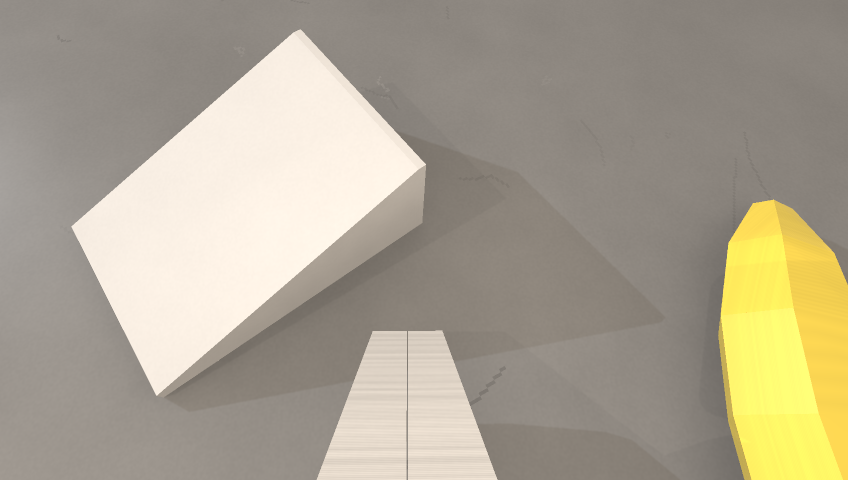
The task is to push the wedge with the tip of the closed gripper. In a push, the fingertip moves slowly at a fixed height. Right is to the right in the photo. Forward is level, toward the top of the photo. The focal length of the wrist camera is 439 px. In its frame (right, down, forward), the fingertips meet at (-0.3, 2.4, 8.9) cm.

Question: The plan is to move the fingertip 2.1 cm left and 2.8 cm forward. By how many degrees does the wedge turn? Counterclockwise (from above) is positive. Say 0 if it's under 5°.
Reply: 0
